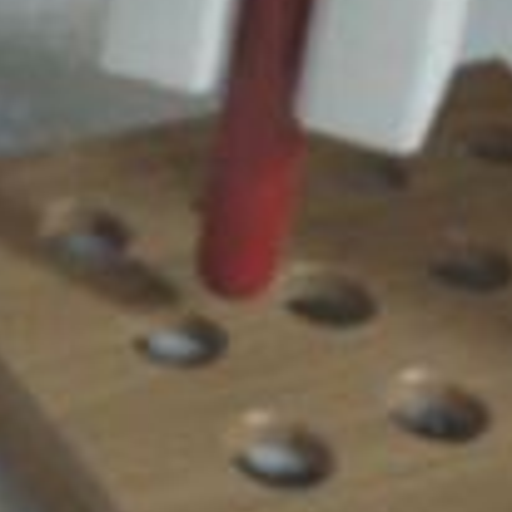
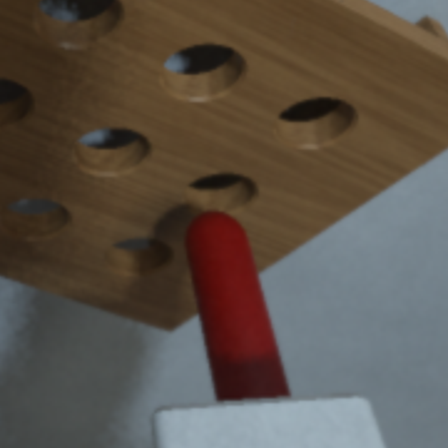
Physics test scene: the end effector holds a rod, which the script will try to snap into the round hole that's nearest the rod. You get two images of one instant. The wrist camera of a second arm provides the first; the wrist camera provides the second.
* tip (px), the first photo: (229, 293)
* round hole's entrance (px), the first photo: (175, 333)
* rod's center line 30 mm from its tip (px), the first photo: (273, 52)
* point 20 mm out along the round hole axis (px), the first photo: (204, 179)
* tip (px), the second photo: (209, 215)
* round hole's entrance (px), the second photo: (220, 196)
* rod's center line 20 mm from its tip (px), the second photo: (248, 377)
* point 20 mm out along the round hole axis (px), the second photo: (257, 344)
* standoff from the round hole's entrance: 5.3 mm
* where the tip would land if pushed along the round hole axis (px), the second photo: (201, 180)
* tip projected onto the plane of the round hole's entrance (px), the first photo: (222, 333)

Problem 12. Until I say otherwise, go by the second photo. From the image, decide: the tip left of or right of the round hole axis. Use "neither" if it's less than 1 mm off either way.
left

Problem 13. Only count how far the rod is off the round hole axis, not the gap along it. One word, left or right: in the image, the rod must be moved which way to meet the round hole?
right

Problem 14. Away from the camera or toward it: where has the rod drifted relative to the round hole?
Toward it
